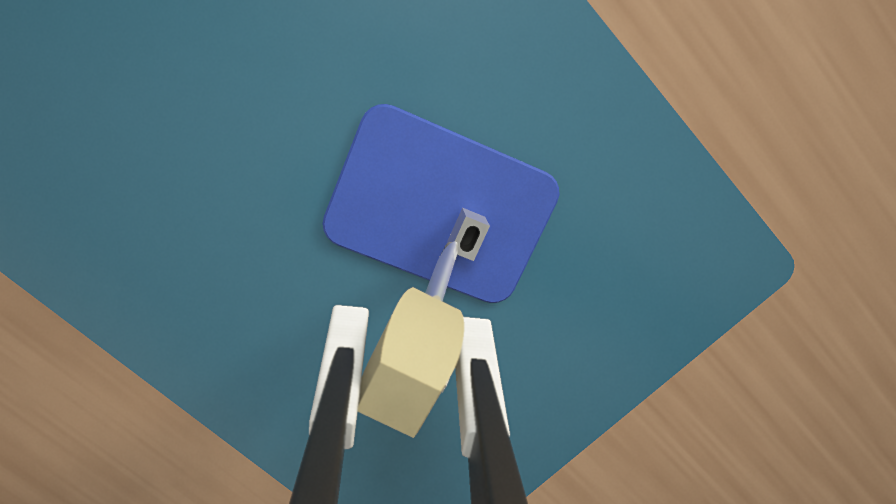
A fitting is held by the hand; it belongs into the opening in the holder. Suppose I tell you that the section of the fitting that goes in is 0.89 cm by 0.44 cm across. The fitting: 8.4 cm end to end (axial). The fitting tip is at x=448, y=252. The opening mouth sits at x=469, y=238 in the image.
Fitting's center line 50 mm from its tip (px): x=424, y=323
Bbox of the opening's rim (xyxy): [459, 225, 479, 251]
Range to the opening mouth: 20.7 cm
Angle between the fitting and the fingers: 13°
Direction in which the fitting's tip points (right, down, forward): [0.13, -0.37, 0.92]
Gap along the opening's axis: 1.2 mm
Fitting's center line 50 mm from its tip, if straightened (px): x=462, y=310
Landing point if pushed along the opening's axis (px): x=448, y=251
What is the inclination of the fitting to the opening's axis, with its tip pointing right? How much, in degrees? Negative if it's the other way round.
+12
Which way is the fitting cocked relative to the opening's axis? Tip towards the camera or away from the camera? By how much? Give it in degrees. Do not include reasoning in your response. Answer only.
Towards, 1°
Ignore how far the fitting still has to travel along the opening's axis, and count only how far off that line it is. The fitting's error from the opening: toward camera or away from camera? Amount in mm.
Away from camera, 2.1 mm.
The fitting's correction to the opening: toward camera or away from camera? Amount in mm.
Toward camera, 2.1 mm.
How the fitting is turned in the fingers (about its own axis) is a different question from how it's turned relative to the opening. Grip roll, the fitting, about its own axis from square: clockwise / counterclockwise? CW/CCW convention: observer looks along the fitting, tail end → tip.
Clockwise
